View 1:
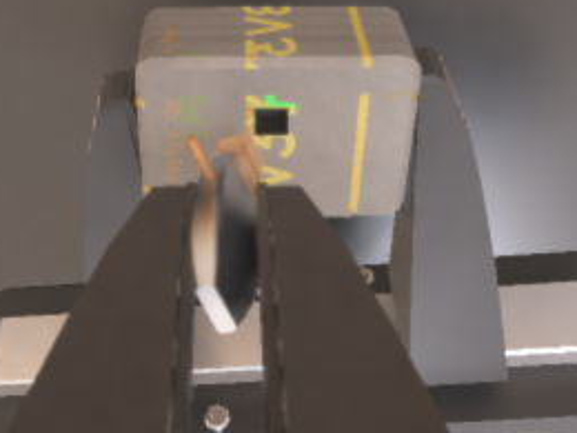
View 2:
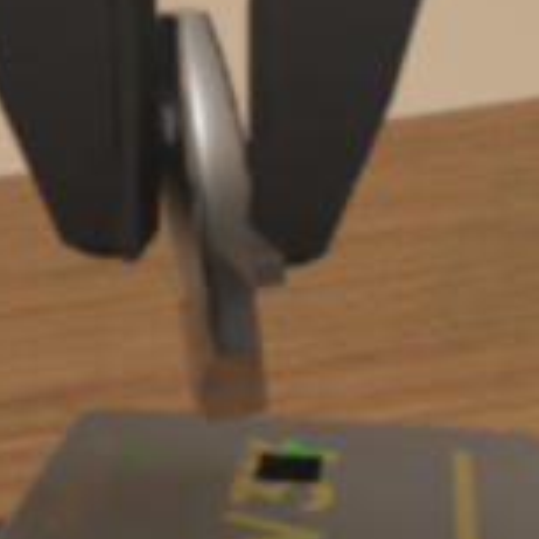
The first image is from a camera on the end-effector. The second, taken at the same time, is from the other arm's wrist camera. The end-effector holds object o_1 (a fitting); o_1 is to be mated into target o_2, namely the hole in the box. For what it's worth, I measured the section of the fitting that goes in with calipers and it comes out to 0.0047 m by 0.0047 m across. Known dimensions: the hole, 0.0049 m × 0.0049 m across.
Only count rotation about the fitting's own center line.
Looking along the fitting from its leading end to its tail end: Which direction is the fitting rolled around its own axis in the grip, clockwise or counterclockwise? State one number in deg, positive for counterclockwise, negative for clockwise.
-22
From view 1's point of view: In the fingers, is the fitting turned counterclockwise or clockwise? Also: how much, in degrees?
Counterclockwise, 22°
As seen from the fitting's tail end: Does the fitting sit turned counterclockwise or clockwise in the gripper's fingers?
Counterclockwise
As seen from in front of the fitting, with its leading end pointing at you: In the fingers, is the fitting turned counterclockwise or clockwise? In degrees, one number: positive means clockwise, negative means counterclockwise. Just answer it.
22
